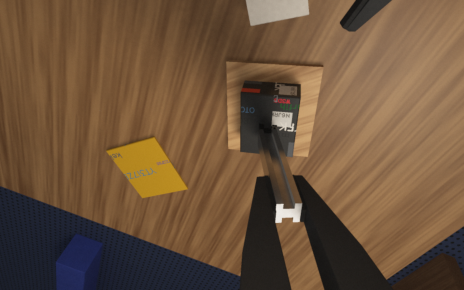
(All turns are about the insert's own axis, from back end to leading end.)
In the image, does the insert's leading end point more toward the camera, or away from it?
away
